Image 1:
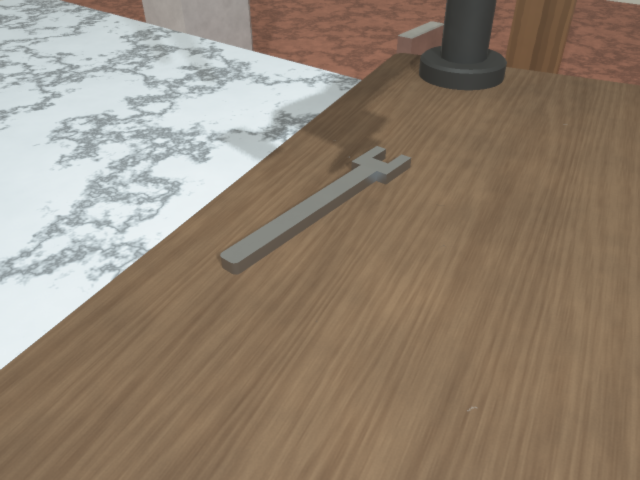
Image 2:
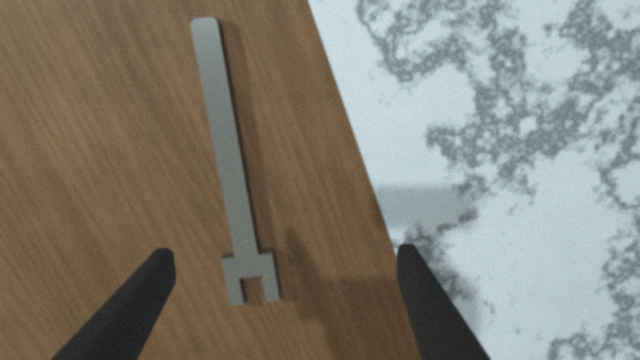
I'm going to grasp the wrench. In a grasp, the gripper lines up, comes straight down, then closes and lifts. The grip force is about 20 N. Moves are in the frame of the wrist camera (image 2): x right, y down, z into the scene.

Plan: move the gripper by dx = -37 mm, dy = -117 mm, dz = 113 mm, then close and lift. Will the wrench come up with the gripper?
No.

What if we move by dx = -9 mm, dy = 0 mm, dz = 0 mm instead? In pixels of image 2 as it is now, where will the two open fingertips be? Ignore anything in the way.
[146, 265] and [368, 261]

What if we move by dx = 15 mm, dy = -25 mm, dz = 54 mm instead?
[250, 180] and [412, 177]

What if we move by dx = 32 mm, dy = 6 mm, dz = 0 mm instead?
[279, 284] and [501, 280]

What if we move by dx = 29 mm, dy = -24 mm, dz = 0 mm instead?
[271, 184] and [492, 181]

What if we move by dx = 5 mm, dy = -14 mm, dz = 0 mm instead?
[193, 217] and [415, 213]

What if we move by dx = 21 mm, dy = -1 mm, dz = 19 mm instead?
[254, 253] and [450, 250]

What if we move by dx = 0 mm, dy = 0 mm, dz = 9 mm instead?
[183, 260] and [392, 256]

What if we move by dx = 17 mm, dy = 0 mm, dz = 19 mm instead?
[241, 255] and [438, 251]
